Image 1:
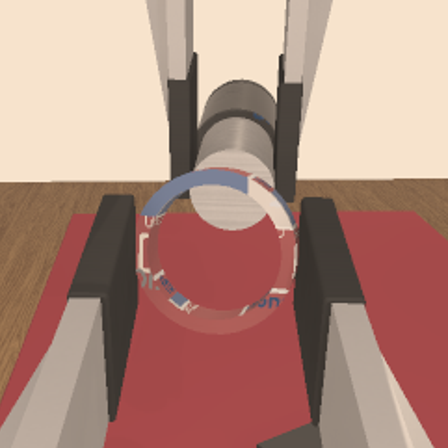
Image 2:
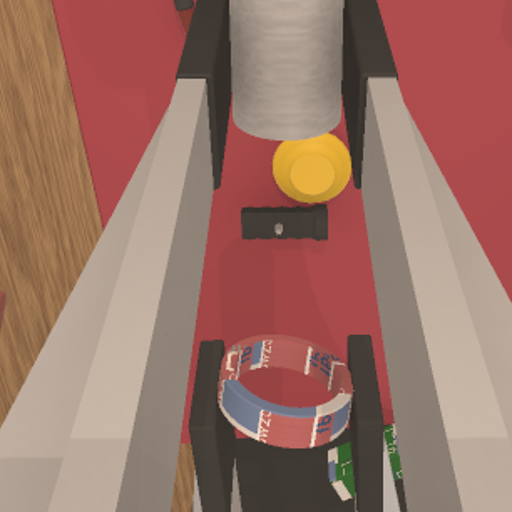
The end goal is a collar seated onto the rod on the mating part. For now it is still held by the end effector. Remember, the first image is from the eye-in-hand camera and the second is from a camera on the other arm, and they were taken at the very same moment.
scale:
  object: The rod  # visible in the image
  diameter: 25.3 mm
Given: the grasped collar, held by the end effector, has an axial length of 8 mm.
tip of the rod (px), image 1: (231, 190)
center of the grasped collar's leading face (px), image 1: (220, 246)
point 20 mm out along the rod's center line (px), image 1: (229, 214)
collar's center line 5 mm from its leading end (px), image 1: (215, 250)
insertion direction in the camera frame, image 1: [0.07, -0.39, 0.92]
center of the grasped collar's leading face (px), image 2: (287, 371)
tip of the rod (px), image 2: (286, 115)
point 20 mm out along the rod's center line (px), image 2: (287, 189)
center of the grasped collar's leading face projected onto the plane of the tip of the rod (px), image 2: (286, 135)
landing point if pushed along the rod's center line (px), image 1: (232, 157)

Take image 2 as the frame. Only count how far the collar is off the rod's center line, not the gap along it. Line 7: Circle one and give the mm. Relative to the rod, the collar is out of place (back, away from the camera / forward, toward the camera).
Forward, toward the camera, 10.2 mm

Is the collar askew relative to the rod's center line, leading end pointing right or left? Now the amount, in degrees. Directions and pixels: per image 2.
right, 8.6°

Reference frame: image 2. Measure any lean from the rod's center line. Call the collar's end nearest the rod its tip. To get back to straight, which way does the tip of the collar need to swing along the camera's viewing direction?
Toward the camera

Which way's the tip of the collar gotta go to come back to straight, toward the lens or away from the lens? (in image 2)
Toward

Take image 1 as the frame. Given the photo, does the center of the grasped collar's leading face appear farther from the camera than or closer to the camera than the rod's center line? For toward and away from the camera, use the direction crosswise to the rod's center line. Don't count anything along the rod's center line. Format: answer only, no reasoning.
closer

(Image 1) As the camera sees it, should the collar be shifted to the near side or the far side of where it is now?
the far side
